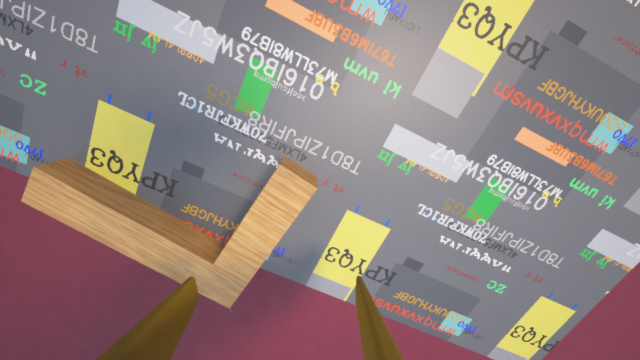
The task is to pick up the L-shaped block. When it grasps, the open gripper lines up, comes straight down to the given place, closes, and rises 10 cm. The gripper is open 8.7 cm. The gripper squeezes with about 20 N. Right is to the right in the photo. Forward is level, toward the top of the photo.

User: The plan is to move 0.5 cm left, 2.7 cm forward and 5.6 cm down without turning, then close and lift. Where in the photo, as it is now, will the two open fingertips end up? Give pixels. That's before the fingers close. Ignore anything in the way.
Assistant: [218, 203] and [340, 202]

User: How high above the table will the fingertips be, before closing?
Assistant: 0.9 cm

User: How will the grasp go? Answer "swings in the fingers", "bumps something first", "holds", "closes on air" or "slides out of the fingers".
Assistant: holds

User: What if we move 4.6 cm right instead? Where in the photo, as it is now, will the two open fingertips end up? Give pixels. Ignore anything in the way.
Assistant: [280, 288] and [439, 287]

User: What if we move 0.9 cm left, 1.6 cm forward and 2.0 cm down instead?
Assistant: [192, 242] and [336, 242]

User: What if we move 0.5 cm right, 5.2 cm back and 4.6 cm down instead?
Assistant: [239, 302] and [352, 301]

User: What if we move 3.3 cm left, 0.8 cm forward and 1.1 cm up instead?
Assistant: [120, 291] and [294, 290]
